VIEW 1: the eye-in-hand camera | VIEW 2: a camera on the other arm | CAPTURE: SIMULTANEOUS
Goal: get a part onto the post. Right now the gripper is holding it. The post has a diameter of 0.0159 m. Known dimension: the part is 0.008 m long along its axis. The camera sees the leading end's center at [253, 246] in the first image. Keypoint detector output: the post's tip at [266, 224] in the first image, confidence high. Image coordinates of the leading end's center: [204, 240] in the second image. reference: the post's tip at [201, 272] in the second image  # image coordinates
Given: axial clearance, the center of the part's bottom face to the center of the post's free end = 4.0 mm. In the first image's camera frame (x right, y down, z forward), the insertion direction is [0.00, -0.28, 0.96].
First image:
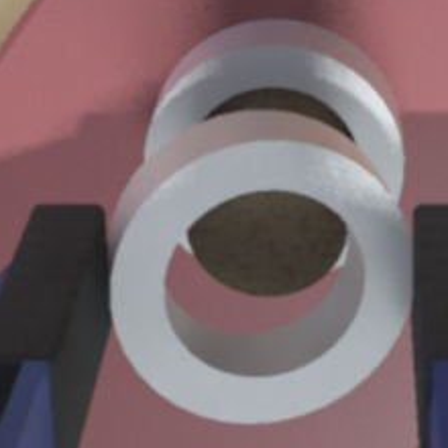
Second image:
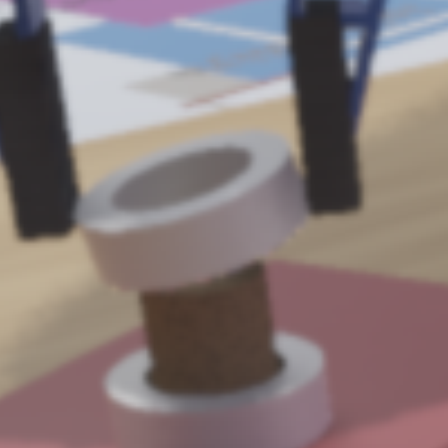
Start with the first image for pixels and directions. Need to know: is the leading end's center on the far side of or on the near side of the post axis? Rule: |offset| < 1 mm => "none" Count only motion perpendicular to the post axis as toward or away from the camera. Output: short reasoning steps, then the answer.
The first image: leading end at [253, 246], post at [266, 224]
The second image: leading end at [204, 240], post at [201, 272]
Let g be the gap along the axis, d the offset away from the first image's camera, and s the offset to the right in the first image
s ≈ -1.0 mm
In the first image it looks 2.1 mm out along the axis: 0.47 g + 0.88 d + 0.01 s = 2.1
In the second image it looks 3.8 mm out along the axis: 0.95 g + 0.3 d + 0.07 s = 3.8
Solving: g = 4.0 mm, d = 0.3 mm
So: none

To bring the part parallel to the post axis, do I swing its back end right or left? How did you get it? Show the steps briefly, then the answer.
Leading end at [253, 246]
10 mm back along its center line: [268, 293]
If it were straight, that would be at [246, 301]
The difference has a component of 21.4 px right
At about 11.36 px/mm, that's 21.4 / 11.36 = 1.9 mm
Its back end leans asin(1.9 / 10) = 11° that way, so its leading end points left
So: left

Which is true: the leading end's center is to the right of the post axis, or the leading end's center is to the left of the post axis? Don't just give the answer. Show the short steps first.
Leading end at [253, 246], post at [266, 224]
Gap along the axis ≈ 4.0 mm
Pushed straight on, it lands at [256, 225]
Its miss has a component of 10.5 px left
Scale that way ≈ 10.31 px/mm
Offset = 10.5 / 10.31 = 1.0 mm
So: left

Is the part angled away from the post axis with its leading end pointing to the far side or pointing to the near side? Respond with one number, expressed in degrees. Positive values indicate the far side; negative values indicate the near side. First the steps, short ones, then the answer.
Leading end at [253, 246]
10 mm back along its center line: [268, 293]
If it were straight, that would be at [246, 301]
The difference has a component of 8.9 px to the near side
At about 10.03 px/mm, that's 8.9 / 10.03 = 0.9 mm
Its back end leans asin(0.9 / 10) = 5° that way, so its leading end points to the far side
So: 5
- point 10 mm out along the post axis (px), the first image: [260, 277]
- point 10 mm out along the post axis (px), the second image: [189, 194]
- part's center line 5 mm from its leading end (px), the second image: [191, 203]
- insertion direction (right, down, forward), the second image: [0.05, 0.89, 0.46]
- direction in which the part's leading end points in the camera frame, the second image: [0.24, 0.82, 0.52]
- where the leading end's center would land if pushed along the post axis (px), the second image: [209, 271]

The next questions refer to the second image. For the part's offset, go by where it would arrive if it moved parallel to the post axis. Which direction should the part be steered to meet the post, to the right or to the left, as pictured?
It should be steered to the left.

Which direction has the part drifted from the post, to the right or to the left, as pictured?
It has drifted to the right.
